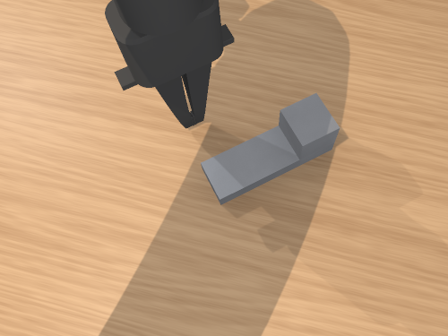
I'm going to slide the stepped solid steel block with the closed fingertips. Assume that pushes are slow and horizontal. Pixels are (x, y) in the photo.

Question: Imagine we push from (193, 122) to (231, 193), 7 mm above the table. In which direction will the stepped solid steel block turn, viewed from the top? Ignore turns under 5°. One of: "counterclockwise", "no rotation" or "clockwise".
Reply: counterclockwise
